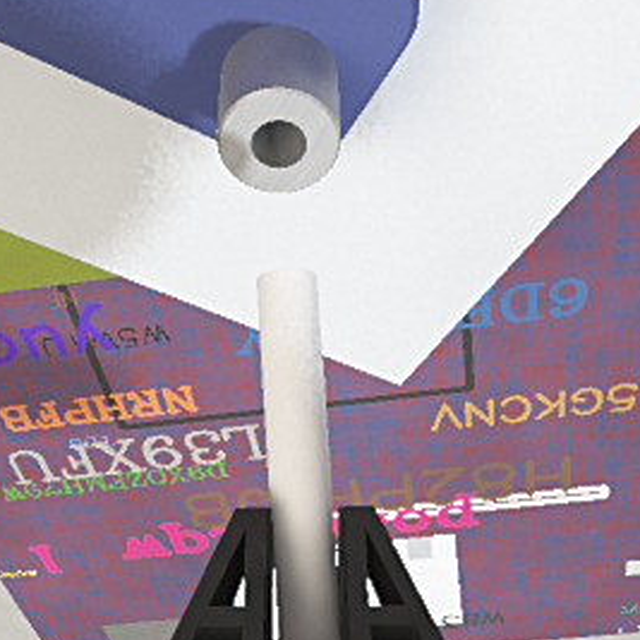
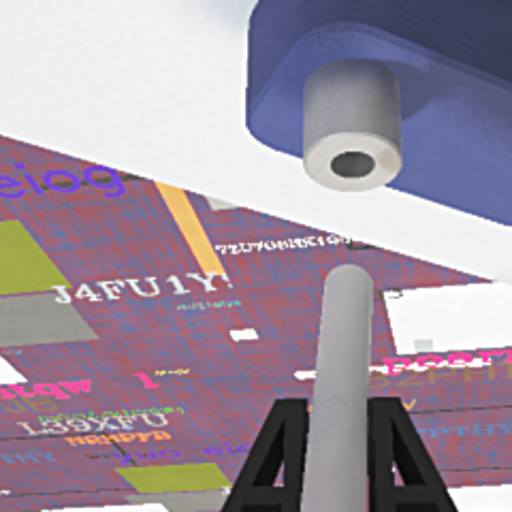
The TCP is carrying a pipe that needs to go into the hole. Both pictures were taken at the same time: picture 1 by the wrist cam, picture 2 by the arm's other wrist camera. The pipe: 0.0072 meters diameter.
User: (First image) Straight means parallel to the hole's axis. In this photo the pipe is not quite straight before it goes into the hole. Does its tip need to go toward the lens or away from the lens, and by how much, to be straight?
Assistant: Away from the lens, 29°
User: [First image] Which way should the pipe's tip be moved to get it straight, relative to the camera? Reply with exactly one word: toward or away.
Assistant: away
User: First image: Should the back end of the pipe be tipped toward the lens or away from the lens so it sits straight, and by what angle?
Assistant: Toward the lens, 29°
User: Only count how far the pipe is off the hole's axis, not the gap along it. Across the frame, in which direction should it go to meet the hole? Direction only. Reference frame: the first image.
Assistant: left
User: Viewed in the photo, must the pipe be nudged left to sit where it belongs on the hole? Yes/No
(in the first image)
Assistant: Yes
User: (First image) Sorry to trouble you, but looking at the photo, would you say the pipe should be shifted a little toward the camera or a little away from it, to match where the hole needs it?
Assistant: toward
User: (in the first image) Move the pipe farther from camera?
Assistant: No
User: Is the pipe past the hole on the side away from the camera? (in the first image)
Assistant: Yes
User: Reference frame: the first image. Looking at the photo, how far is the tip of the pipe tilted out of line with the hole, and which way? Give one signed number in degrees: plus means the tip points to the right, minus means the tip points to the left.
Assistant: -4°
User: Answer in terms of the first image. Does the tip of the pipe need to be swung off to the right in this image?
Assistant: Yes.
